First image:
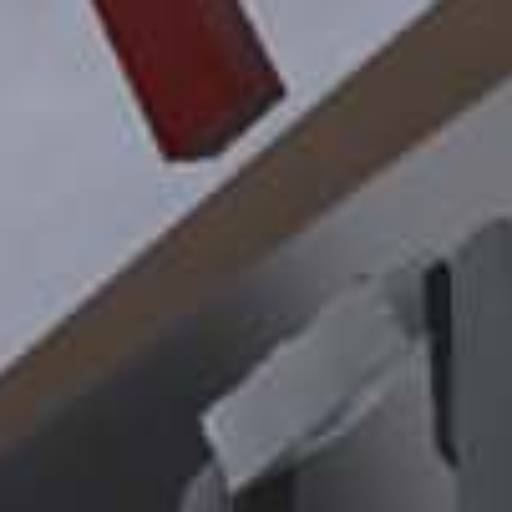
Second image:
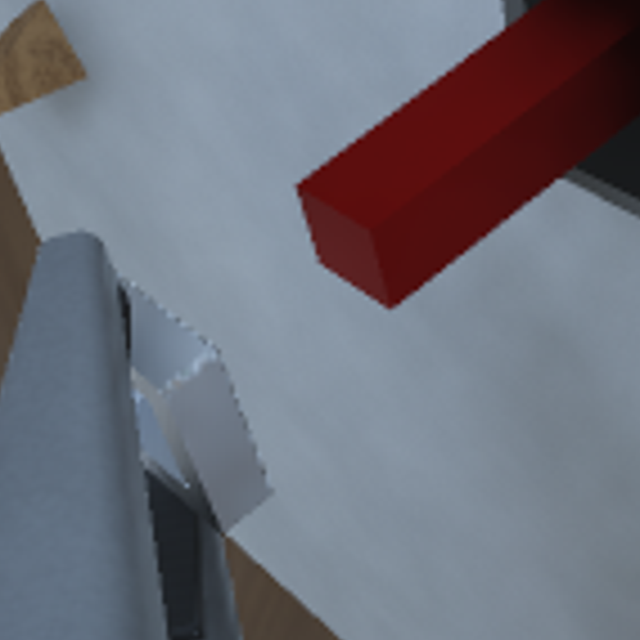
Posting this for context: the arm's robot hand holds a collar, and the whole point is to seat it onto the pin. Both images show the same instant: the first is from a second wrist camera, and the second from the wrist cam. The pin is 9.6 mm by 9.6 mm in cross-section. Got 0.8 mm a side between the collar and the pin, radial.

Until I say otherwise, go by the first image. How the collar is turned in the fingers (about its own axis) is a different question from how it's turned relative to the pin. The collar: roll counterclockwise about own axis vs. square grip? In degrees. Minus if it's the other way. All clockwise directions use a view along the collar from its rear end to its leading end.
0
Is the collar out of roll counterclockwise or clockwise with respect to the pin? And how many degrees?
0 degrees
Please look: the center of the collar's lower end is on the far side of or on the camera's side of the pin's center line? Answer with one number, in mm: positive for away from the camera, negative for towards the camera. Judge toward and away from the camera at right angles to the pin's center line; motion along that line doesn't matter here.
0.0
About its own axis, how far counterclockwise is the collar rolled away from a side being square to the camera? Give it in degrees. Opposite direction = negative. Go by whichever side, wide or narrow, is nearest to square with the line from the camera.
24
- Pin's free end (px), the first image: x=229, y=128
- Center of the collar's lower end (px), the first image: x=329, y=327
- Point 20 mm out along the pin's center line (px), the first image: x=341, y=352
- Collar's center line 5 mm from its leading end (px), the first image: x=360, y=389
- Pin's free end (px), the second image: x=343, y=248
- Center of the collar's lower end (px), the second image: x=181, y=372
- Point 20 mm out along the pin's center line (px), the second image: x=162, y=386
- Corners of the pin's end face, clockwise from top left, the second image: x=295, y=185, x=369, y=231, x=391, y=310, x=318, y=263
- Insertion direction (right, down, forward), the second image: [0.77, -0.58, 0.25]
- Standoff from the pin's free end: 18.0 mm
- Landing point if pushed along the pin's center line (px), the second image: x=343, y=248
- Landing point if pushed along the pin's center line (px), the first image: x=229, y=128
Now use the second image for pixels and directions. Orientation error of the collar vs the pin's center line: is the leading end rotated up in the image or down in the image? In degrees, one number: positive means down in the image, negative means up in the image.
0
